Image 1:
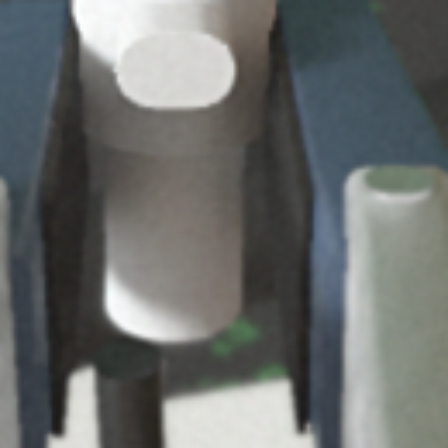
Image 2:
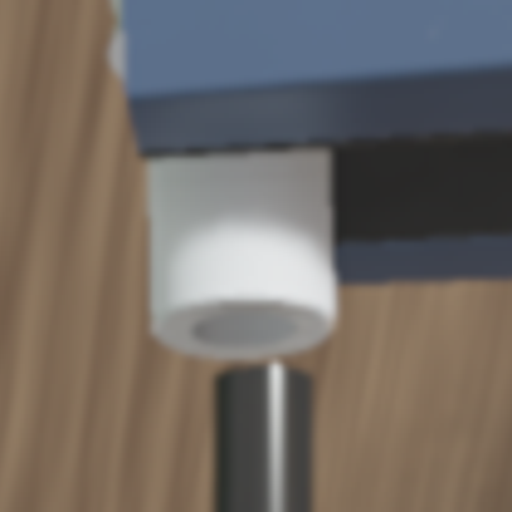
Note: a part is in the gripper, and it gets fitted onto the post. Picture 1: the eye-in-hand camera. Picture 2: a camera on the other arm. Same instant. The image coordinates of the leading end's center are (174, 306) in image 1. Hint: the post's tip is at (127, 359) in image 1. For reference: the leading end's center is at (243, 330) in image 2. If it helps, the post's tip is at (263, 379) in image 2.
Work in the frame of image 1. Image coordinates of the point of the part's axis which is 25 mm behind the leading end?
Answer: (174, 67)

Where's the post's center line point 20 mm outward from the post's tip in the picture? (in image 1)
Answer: (117, 178)

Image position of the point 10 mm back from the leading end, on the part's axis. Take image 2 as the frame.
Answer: (239, 194)

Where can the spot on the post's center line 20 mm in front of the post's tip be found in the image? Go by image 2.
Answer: (263, 95)

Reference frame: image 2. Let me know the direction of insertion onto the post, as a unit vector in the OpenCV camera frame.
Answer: [0.00, 1.00, -0.10]

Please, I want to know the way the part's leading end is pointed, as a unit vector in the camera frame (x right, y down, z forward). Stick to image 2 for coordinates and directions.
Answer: [0.03, 0.99, -0.13]

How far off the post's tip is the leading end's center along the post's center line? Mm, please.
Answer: 4.9 mm

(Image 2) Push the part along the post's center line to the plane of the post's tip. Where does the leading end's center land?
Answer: (243, 398)

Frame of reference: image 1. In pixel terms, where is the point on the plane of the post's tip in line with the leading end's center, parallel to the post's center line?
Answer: (175, 349)

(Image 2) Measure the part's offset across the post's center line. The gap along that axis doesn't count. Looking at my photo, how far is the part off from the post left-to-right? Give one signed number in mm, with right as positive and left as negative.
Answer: -1.4 mm

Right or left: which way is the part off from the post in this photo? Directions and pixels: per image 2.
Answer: It's off to the left.

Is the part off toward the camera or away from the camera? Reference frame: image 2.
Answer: away from the camera

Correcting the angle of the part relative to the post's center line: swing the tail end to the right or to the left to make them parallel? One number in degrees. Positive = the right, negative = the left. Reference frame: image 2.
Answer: +1.8
